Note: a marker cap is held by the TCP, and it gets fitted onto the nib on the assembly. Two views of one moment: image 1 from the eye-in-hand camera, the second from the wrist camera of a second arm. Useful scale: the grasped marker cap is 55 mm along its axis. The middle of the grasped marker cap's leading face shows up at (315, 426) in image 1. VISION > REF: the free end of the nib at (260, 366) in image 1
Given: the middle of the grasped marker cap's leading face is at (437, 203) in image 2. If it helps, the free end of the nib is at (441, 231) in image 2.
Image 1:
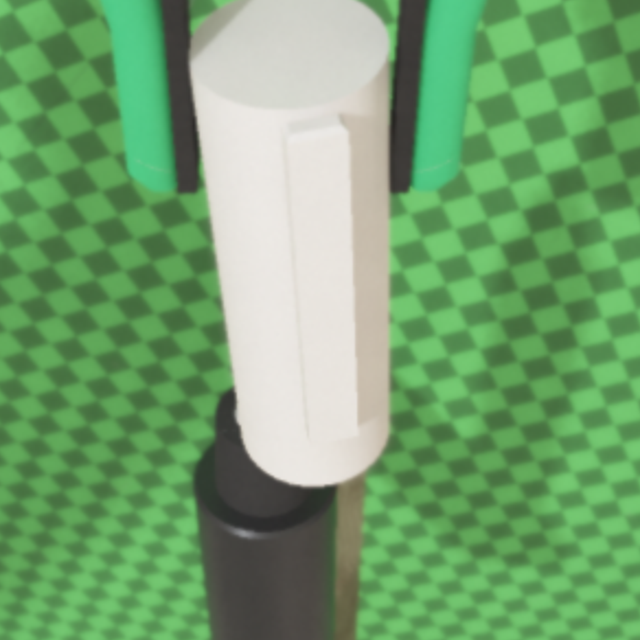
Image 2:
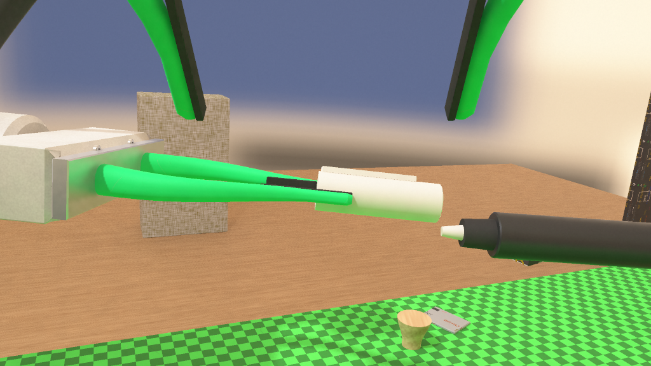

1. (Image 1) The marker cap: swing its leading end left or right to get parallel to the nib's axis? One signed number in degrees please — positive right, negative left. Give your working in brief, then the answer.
Leading end at (315, 426)
50 mm back along its center line: (291, 93)
If it were straight, that would be at (315, 78)
The difference has a component of 24.7 px left
At about 10.89 px/mm, that's 24.7 / 10.89 = 2.3 mm
Its tail end leans asin(2.3 / 50) = 3° that way, so its leading end points right
Answer: -3

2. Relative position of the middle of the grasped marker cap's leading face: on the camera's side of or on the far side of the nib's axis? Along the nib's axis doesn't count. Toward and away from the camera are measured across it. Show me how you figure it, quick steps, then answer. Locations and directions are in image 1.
Image 1: leading end at (315, 426), nib at (260, 366)
Image 2: leading end at (437, 203), nib at (441, 231)
Let g be the gap along the axis, d the offset away from image 1's camera, and s the offset to the right in image 1
s ≈ 6.7 mm
In image 1 it looks -7.5 mm out along the axis: 0.68 g + 0.74 d - 0.02 s = -7.5
In image 2 it looks 2.3 mm out along the axis: 0.97 g + 0.05 d + 0.22 s = 2.3
Solving: g = 1.4 mm, d = -11.3 mm
Answer: camera's side

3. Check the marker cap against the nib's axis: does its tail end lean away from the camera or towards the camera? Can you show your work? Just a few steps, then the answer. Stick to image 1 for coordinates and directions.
If it were straight, the marker cap would be seen about 40° from end-on
It's seen about 37° from end-on
Its tail end leans 40 - 37 = 3° towards the camera, so its leading end points away from the camera
Answer: towards

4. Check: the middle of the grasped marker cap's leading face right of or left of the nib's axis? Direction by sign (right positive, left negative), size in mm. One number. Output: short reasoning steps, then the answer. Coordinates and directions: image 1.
Leading end at (315, 426), nib at (260, 366)
Gap along the axis ≈ 1.4 mm
Pushed straight on, it lands at (315, 434)
Its miss has a component of 53.8 px right
Scale that way ≈ 8.05 px/mm
Offset = 53.8 / 8.05 = 6.7 mm
Answer: +6.7

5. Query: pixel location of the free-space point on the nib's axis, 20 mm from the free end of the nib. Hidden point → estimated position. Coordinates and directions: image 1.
(254, 249)

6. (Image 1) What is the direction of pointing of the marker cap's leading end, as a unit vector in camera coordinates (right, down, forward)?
[0.06, 0.65, 0.76]

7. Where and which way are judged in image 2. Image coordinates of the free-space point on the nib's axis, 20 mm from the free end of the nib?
(396, 228)

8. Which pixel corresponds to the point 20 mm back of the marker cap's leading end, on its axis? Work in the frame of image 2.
(394, 198)

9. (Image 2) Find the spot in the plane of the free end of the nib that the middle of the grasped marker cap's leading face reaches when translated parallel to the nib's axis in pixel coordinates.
(440, 203)
